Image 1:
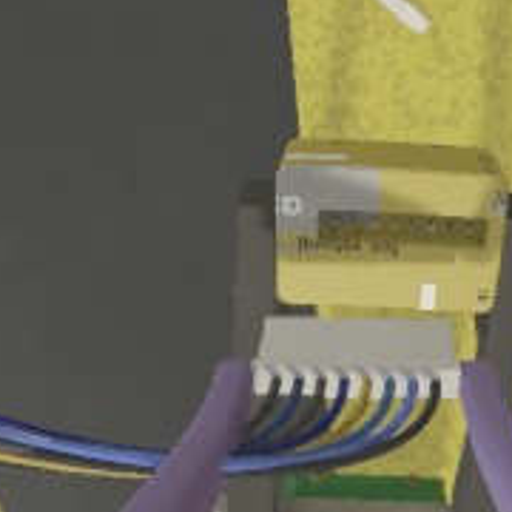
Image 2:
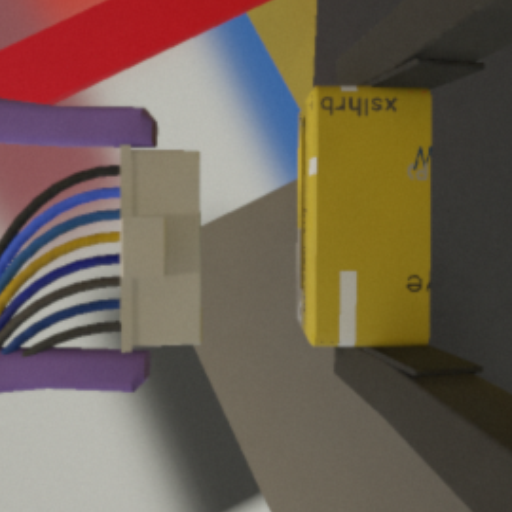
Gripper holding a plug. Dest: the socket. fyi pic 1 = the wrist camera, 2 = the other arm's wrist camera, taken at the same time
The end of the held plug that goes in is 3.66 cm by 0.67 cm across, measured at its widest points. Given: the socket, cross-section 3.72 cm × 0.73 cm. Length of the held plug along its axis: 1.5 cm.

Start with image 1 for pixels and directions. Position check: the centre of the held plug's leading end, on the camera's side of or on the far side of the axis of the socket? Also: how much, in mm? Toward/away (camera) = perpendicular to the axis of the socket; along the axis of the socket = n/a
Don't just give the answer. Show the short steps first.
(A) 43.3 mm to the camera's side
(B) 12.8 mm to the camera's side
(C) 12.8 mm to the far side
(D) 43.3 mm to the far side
Image 1: leading end at (358, 330), socket at (403, 229)
Image 2: leading end at (198, 246), socket at (302, 203)
Let g be the gap along the axis, d the offset away from image 1's camera, and s the offset to the right in image 1
s ≈ -10.0 mm
In image 1 it looks 19.0 mm out along the axis: 0.37 g + 0.93 d + 0.08 s = 19.0
In image 2 it looks 20.0 mm out along the axis: 1.0 g - 0.1 d + 0.01 s = 20.0
Solving: g = 21.4 mm, d = 12.8 mm
Answer: C
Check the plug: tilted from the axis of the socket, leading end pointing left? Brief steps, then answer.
Leading end at (358, 330)
10 mm back along its center line: (356, 364)
If it were straight, that would be at (358, 356)
The difference has a component of 1.7 px left
At about 5.31 px/mm, that's 1.7 / 5.31 = 0.3 mm
Its back end leans asin(0.3 / 10) = 2° that way, so its leading end points right
Answer: no
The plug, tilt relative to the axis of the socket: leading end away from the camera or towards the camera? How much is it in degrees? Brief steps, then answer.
If it were straight, the plug would be seen about 29° from end-on
It's seen about 39° from end-on
Its back end leans 39 - 29 = 10° away from the camera, so its leading end points towards the camera
Answer: towards, 10°
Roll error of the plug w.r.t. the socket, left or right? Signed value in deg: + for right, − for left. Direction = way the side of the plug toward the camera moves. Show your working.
Across its leading end, its midline runs from (267, 329) to (450, 332)
Matched to the socket, that would run from (267, 326) to (450, 335)
So it's rolled about 2° left
Answer: -2
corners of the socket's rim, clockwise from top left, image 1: (317, 209), (490, 218), (486, 249), (316, 240)
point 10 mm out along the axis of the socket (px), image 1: (405, 247)
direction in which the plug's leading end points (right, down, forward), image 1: [0.04, -0.68, 0.73]
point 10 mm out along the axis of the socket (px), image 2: (256, 202)
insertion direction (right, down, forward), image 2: [1.00, 0.01, 0.04]
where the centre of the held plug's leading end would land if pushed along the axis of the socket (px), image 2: (309, 247)
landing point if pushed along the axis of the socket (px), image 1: (359, 283)
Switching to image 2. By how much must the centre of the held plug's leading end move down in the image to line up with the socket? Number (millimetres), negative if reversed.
-9.0
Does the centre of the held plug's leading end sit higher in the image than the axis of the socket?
no
